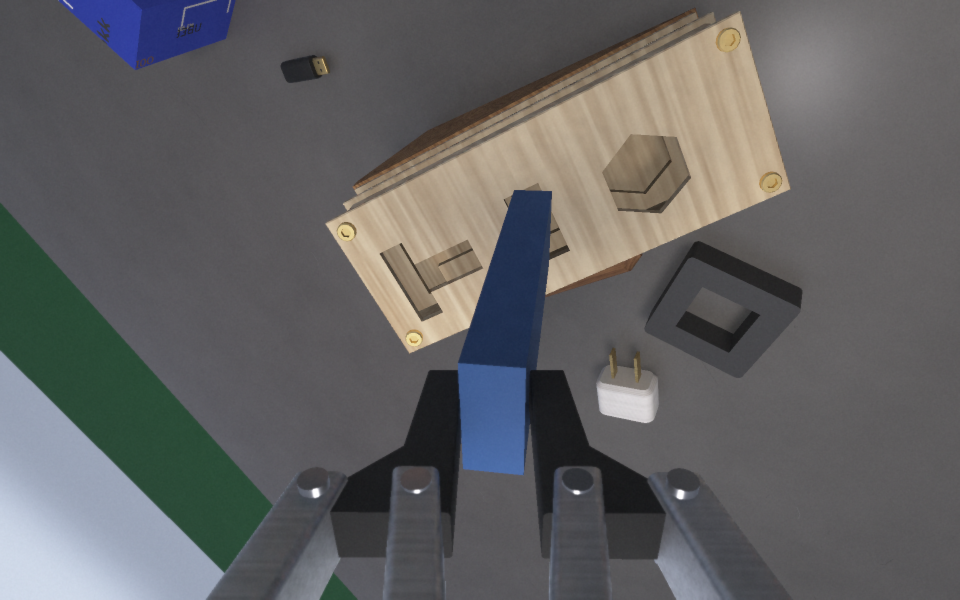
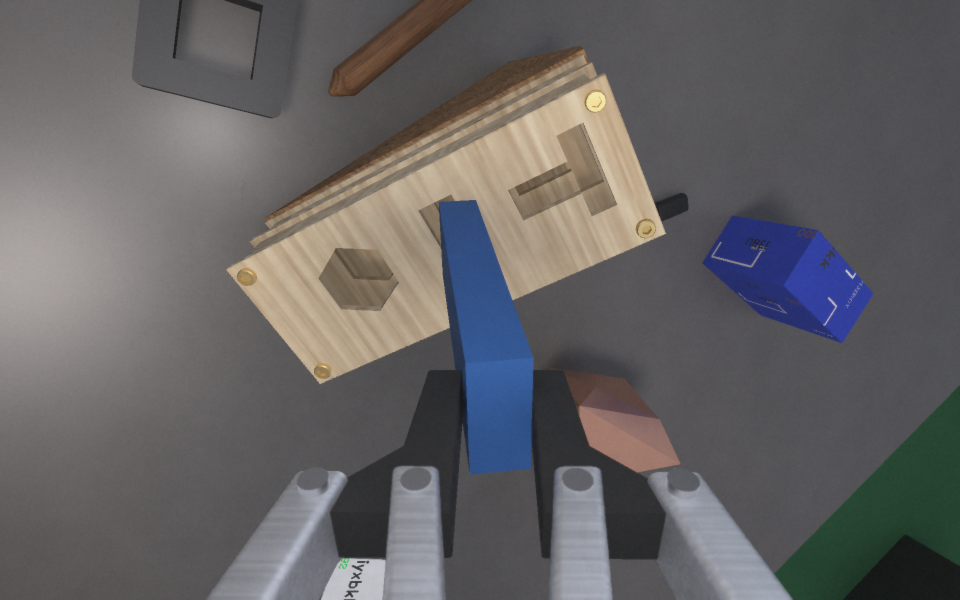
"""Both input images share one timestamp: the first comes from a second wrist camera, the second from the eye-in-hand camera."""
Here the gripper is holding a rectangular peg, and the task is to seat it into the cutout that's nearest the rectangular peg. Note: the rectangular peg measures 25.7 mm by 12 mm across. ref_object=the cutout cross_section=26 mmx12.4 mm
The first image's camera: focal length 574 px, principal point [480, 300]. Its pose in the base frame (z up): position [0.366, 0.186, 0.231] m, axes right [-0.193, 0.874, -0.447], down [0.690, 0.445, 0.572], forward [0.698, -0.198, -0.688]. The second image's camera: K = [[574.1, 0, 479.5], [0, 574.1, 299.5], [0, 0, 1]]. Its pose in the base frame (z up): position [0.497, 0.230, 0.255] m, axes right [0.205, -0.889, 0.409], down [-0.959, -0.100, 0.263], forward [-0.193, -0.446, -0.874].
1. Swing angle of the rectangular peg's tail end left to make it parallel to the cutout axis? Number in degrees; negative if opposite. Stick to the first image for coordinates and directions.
-7
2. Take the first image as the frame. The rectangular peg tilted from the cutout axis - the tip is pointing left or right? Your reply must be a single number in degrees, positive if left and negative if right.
-7
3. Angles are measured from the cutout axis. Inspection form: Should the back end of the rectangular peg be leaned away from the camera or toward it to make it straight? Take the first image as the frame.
The back end should be leaned 2° toward the camera.
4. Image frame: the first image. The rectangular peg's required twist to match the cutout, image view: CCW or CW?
CCW
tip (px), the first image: [532, 228]
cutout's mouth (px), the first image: [537, 225]
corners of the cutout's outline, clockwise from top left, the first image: [503, 199], [538, 182], [570, 250], [536, 265]
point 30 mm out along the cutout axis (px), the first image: [542, 259]
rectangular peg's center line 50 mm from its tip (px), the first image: [516, 303]
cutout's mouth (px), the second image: [453, 235]
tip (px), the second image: [458, 238]
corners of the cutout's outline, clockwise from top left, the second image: [418, 210], [451, 194], [487, 258], [455, 273]
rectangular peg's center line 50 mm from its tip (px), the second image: [474, 307]
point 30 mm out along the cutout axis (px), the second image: [449, 277]
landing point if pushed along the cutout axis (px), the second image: [459, 235]
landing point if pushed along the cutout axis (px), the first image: [531, 225]
